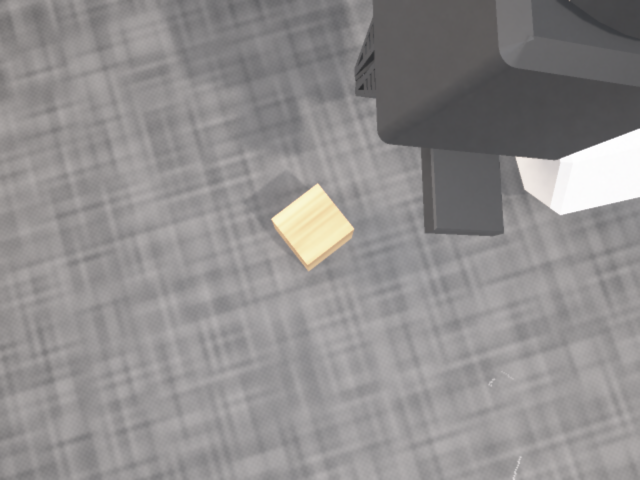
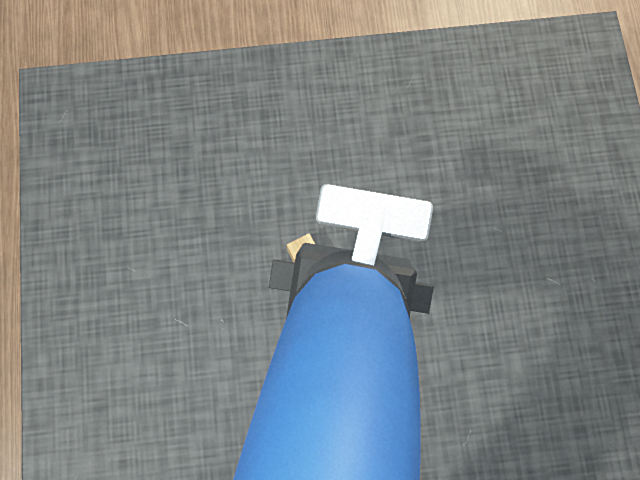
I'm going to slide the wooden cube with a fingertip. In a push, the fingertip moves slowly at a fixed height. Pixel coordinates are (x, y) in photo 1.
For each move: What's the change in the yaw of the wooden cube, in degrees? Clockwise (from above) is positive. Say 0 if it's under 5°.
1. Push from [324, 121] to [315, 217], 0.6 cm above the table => 0
